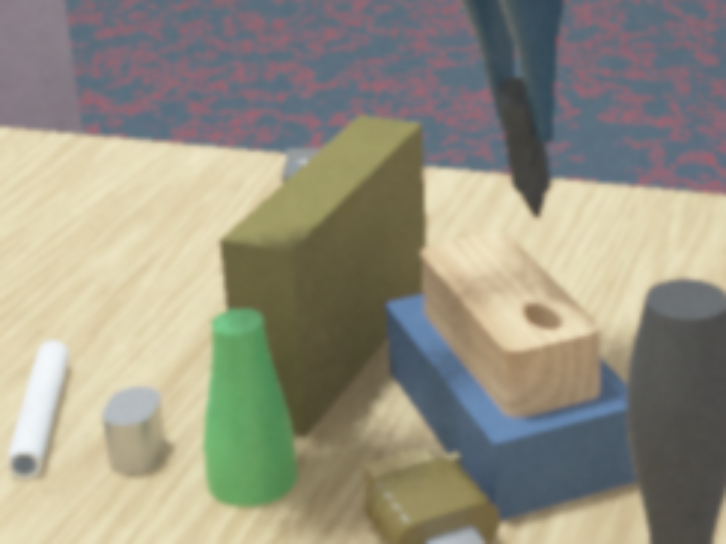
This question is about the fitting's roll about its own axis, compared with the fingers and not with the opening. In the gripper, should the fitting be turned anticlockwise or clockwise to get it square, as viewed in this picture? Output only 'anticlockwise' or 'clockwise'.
anticlockwise
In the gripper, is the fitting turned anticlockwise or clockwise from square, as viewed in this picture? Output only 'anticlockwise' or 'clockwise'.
clockwise
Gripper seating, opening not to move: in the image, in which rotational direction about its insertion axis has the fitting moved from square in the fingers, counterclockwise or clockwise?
Clockwise
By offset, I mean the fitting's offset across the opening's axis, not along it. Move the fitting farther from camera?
No
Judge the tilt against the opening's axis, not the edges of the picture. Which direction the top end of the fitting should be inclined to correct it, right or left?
It should be inclined to the right.
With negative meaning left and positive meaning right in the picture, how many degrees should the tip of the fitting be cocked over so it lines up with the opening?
-7°
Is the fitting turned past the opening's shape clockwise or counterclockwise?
clockwise
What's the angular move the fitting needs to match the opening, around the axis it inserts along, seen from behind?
17 degrees counterclockwise
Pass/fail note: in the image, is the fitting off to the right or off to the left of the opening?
Off to the left
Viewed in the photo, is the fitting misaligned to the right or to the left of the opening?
Left
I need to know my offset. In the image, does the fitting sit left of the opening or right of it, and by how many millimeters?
Left of it, 1.5 mm
